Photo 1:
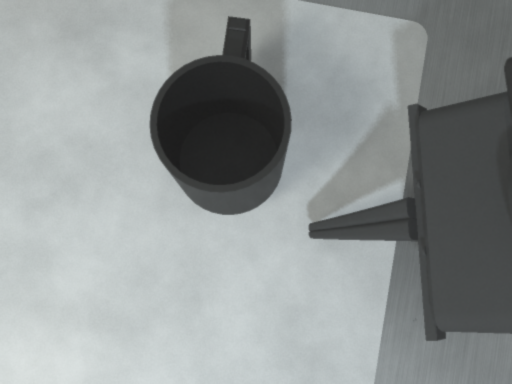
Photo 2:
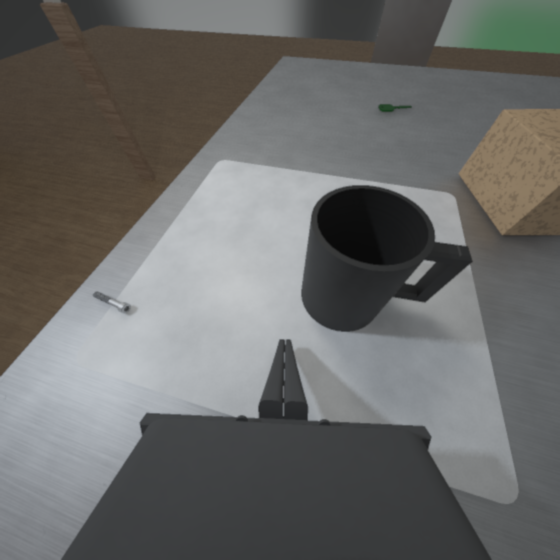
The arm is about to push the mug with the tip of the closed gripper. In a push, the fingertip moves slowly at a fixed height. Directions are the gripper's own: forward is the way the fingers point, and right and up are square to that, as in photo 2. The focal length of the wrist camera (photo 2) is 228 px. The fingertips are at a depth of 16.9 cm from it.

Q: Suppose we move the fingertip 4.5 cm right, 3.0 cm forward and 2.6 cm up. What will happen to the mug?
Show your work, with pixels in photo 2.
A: The push goes from (285, 342) to (340, 297).
In photo 2, it goes mostly right.
The center of mass is at (358, 271). Projected to the push's height, it's at (350, 288).
The push's line passes through the center of mass.
Pushing right, through the center of mass, slides it with almost no turn.
Answer: It slides along with almost no turn.
